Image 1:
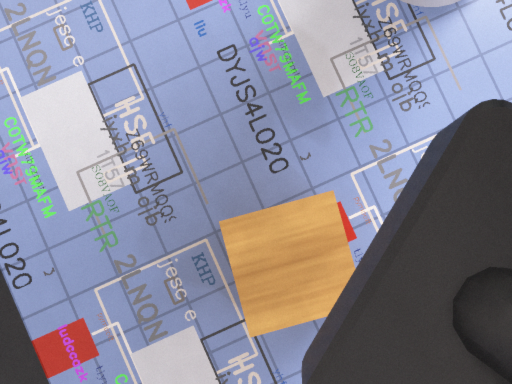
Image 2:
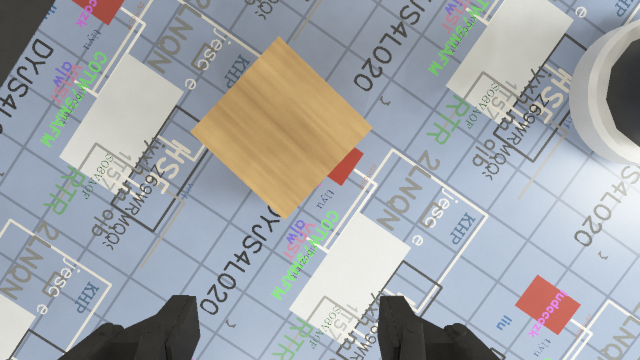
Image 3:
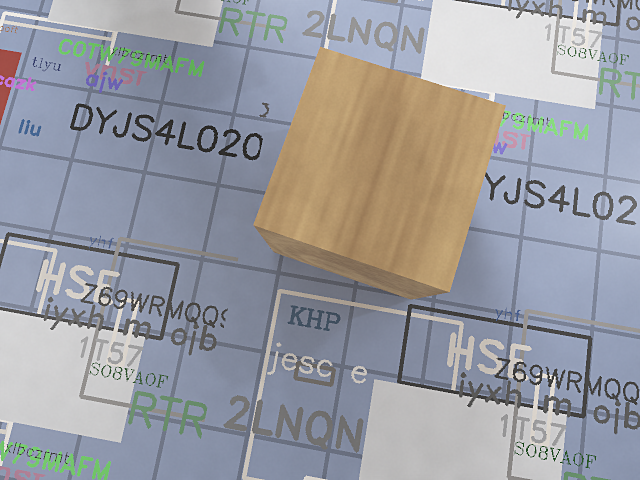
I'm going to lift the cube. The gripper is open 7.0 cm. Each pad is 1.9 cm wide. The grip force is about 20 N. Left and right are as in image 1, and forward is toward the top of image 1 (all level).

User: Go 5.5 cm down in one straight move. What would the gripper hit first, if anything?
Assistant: Nothing
